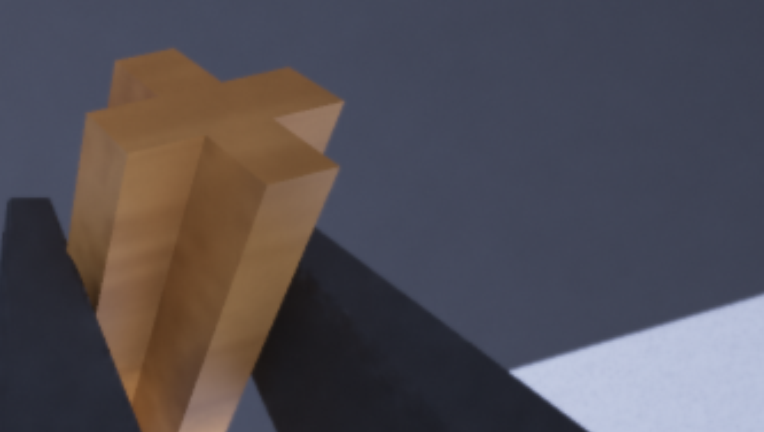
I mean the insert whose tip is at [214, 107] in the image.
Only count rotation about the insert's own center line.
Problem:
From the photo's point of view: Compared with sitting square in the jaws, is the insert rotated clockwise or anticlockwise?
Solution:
anticlockwise
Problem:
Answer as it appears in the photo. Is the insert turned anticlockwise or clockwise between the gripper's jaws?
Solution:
anticlockwise
